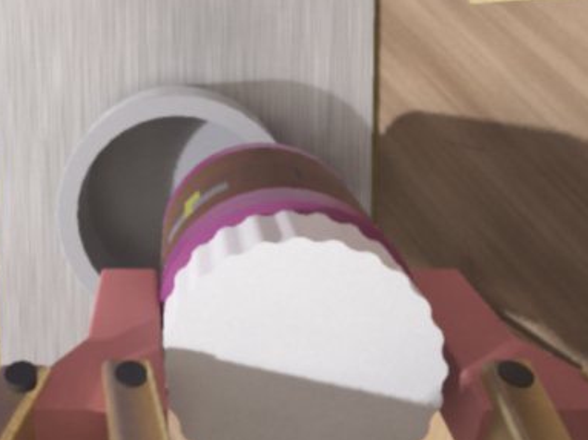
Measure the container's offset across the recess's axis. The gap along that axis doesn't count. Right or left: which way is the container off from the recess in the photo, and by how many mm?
Right, 18 mm
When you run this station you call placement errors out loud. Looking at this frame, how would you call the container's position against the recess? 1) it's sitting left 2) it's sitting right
2
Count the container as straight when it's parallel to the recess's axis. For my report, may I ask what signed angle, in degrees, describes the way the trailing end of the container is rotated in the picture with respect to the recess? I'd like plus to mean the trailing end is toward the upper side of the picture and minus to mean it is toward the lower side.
-3°
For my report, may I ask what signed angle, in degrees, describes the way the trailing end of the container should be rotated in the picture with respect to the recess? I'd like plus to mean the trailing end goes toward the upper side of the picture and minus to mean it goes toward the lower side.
+3°
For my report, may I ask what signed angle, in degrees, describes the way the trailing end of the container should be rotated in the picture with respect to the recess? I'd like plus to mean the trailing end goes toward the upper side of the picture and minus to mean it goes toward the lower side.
+3°
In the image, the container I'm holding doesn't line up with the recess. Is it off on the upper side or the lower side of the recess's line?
upper
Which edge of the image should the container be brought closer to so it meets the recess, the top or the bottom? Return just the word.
bottom
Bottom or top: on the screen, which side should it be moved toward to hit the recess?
bottom
